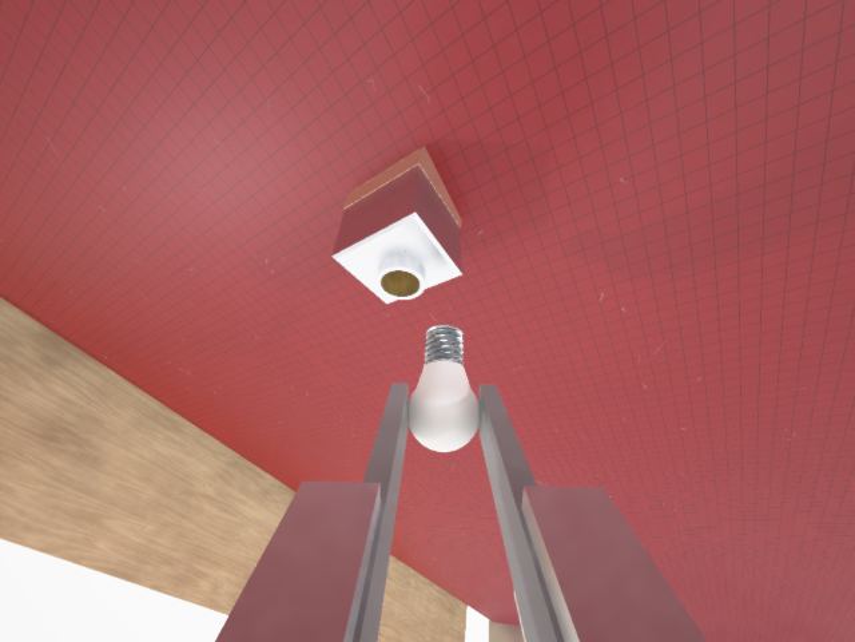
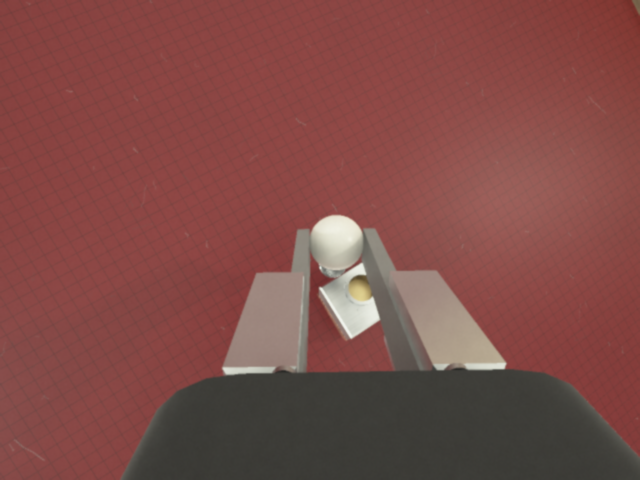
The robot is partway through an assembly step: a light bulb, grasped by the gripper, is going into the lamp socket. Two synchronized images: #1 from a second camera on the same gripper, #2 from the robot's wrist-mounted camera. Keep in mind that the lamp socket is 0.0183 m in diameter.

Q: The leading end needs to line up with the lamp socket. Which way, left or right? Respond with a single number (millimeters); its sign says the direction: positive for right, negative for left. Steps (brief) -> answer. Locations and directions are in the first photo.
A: Leading end at (444, 332), lamp socket at (400, 284)
Gap along the axis ≈ 18.8 mm
Pushed straight in, it lands at (443, 299)
Its miss has a component of 44.0 px right
Scale that way ≈ 2.13 px/mm
Offset = 44.0 / 2.13 = 20.7 mm
Answer: -20.7
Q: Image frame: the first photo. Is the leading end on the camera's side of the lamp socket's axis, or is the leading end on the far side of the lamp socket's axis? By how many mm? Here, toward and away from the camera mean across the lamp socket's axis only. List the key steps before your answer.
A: The first photo: leading end at (444, 332), lamp socket at (400, 284)
The second photo: leading end at (332, 265), lamp socket at (361, 287)
Let g be the gap along the axis, d the offset away from the first photo's camera, and s the offset to the right in the first photo
s ≈ 20.6 mm
In the first photo it looks 19.4 mm out along the axis: 0.75 g + 0.65 d - 0.06 s = 19.4
In the second photo it looks 0.1 mm out along the axis: 0.22 g + 0.79 d - 0.57 s = 0.1
Solving: g = 19.1 mm, d = 9.7 mm
Answer: Far side, 9.7 mm
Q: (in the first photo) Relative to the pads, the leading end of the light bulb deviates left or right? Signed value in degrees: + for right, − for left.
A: 1
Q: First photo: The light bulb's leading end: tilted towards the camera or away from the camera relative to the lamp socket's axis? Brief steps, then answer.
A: Leading end at (444, 332)
30 mm back along its center line: (443, 399)
If it were straight, that would be at (444, 396)
The difference has a component of 2.8 px away from the camera
At about 0.94 px/mm, that's 2.8 / 0.94 = 3.0 mm
Its back end leans asin(3.0 / 30) = 6° that way, so its leading end points towards the camera
Answer: Towards
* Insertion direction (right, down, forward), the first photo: [0.02, -0.82, 0.57]
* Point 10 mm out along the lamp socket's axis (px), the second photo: (363, 284)
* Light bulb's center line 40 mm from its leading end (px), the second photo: (337, 238)
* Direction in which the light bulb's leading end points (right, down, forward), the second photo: [-0.02, 0.41, 0.91]
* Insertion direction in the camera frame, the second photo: [-0.01, 0.32, 0.95]
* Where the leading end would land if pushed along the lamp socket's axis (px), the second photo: (331, 272)
